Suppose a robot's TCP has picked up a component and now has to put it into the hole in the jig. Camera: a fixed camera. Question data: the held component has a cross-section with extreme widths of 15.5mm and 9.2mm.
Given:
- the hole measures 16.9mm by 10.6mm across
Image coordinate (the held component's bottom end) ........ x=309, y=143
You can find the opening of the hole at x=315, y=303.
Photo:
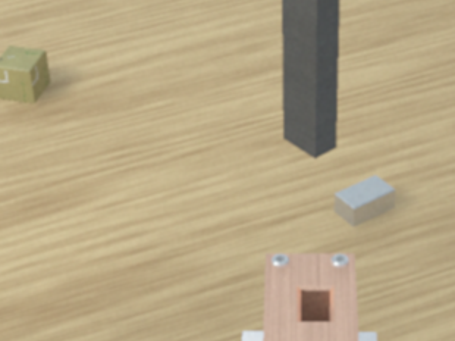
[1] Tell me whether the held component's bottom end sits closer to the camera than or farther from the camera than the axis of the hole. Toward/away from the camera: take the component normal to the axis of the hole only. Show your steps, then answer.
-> Leading end at x=309, y=143, hole at x=315, y=303
Gap along the axis ≈ 67.2 mm
Pushed straight in, it lands at x=308, y=298
Its miss has a component of 5.0 px farther from the camera
Scale that way ≈ 1.89 px/mm
Offset = 5.0 / 1.89 = 2.6 mm
=> farther
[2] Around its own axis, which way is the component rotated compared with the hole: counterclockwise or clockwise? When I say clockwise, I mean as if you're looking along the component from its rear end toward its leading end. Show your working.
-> Across its leading end, its midline runs from x=299, y=149 to x=320, y=138
Matched to the hole, that would run from x=295, y=143 to x=323, y=143
So it's rolled about 42° counterclockwise
=> counterclockwise
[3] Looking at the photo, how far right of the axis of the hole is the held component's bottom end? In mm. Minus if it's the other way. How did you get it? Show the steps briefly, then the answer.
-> Leading end at x=309, y=143, hole at x=315, y=303
Gap along the axis ≈ 67.2 mm
Pushed straight in, it lands at x=308, y=298
Its miss has a component of 7.1 px left
Scale that way ≈ 2.83 px/mm
Offset = 7.1 / 2.83 = 2.5 mm
=> -2.5
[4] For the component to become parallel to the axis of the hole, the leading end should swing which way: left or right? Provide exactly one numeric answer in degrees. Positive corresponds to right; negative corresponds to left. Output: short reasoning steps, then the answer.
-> Leading end at x=309, y=143
30 mm back along its center line: x=310, y=63
If it were straight, that would be at x=310, y=63
The difference has a component of 0.0 px right
At about 3.26 px/mm, that's 0.0 / 3.26 = 0.0 mm
Its rear end leans asin(0.0 / 30) = 0° that way
=> 0
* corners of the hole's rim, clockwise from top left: x=300, y=287, x=330, y=287, x=331, y=319, x=300, y=319
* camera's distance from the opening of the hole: 45.2 cm
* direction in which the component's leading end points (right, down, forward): [0.07, 0.77, 0.64]
